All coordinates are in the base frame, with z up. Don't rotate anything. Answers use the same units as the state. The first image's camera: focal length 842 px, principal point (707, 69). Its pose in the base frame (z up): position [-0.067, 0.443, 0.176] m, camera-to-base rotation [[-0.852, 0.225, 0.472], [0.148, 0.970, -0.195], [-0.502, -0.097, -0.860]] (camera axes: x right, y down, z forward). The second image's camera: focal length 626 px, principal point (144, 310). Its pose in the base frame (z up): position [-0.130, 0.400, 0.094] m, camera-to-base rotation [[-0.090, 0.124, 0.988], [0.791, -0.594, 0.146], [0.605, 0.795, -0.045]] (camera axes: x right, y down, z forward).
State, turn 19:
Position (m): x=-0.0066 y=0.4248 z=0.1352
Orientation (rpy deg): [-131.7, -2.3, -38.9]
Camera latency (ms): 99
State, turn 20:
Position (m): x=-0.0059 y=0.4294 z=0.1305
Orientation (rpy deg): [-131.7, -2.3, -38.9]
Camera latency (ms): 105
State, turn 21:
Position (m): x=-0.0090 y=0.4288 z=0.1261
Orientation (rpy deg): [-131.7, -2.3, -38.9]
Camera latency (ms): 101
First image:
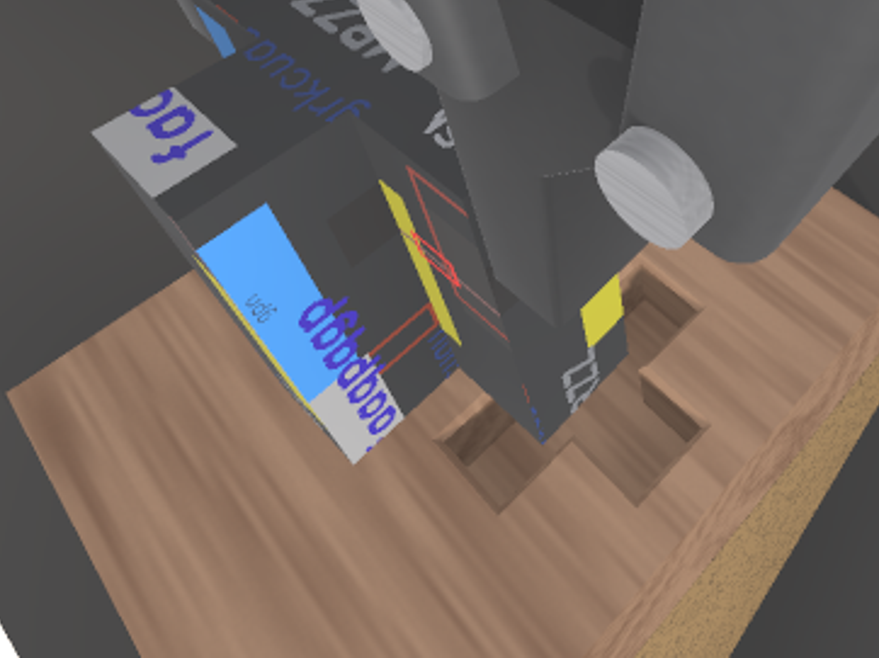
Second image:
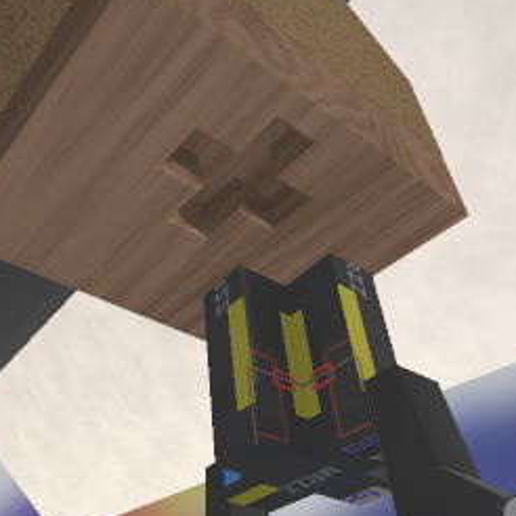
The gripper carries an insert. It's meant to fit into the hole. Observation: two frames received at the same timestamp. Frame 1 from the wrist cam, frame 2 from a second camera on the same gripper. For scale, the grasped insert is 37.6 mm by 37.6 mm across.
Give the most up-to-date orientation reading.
[-131.7, -2.3, -38.9]
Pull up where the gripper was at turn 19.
x=-0.0066 y=0.4248 z=0.1352
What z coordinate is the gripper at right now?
0.1261 m
